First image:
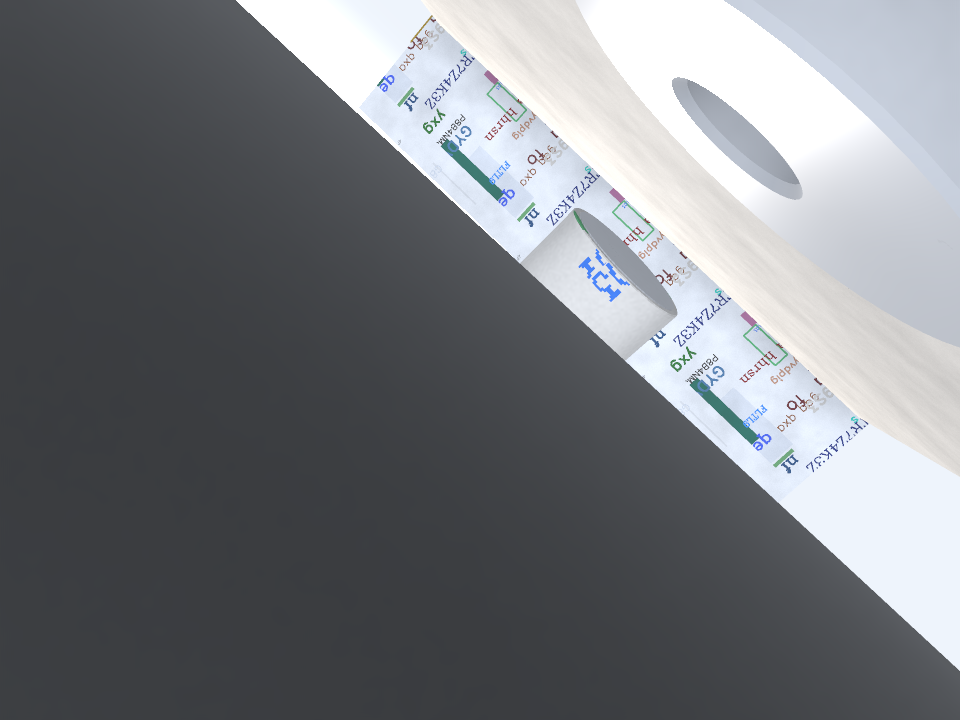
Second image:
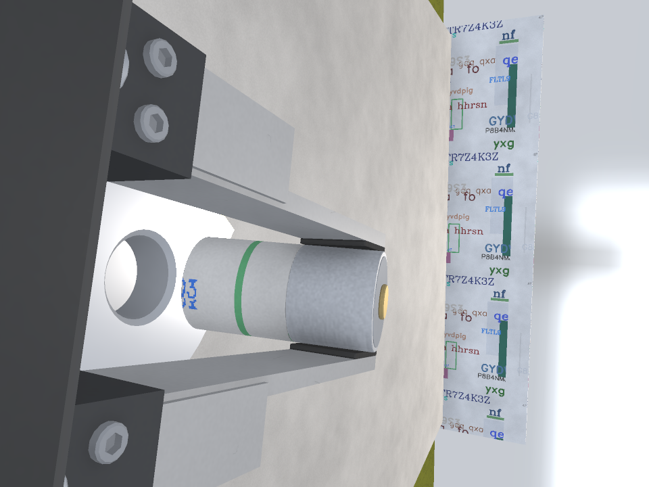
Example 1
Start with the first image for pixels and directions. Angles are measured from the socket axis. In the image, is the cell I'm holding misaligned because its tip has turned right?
Yes

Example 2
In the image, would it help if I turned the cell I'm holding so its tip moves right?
No

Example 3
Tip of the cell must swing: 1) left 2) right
1

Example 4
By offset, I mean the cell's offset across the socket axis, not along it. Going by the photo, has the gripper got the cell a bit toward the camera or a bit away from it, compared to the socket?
A bit toward the camera, 4.8 mm.

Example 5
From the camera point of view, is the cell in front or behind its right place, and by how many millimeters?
In front, 4.8 mm

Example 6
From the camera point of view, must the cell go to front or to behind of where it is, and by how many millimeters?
To behind, 4.8 mm

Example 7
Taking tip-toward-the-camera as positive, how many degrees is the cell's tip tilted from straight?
9.9 degrees

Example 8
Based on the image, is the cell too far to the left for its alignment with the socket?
No

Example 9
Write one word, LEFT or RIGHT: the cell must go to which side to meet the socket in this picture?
LEFT

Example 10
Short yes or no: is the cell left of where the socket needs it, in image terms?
No
